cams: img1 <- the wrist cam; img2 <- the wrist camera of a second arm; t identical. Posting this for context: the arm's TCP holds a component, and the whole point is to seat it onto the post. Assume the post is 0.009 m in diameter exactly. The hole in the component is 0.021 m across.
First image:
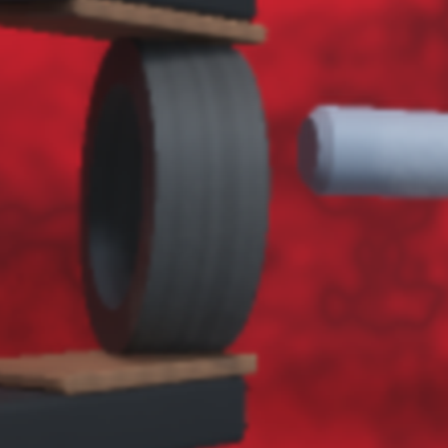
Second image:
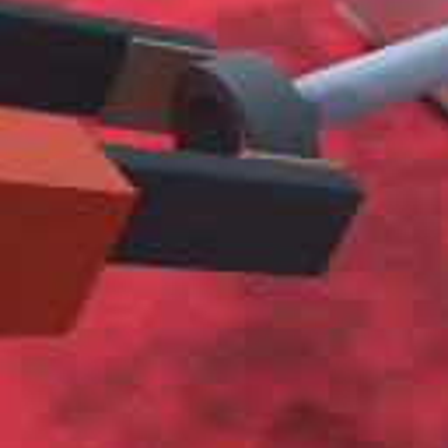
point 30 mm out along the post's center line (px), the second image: [131, 168]
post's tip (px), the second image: [297, 109]
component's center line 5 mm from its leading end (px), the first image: [166, 197]
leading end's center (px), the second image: [272, 141]
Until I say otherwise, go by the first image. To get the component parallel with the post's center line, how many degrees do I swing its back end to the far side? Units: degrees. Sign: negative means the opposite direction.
0
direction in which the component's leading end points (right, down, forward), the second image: [0.84, -0.26, 0.47]
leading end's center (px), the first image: [221, 198]
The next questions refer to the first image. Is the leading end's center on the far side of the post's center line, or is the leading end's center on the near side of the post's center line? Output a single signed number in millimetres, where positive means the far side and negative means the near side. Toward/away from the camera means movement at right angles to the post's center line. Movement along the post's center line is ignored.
0
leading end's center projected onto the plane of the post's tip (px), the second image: [315, 125]
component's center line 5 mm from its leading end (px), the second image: [244, 150]
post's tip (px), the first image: [307, 149]
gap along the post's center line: 8 mm
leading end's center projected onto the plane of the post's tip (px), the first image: [307, 200]
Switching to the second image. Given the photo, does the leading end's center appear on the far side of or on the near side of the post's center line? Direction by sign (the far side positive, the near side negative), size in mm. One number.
-4
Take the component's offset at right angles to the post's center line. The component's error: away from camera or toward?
Toward the camera.
